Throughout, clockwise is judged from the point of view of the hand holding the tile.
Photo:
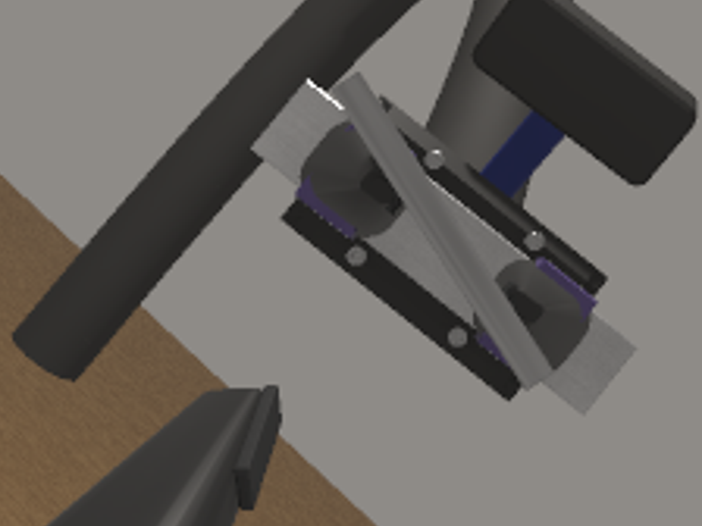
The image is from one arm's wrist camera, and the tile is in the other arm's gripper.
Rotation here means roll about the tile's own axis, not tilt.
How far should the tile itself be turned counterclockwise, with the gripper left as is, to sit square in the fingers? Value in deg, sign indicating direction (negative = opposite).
-18

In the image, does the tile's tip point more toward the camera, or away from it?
Toward

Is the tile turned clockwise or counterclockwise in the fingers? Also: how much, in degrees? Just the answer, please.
18° counterclockwise
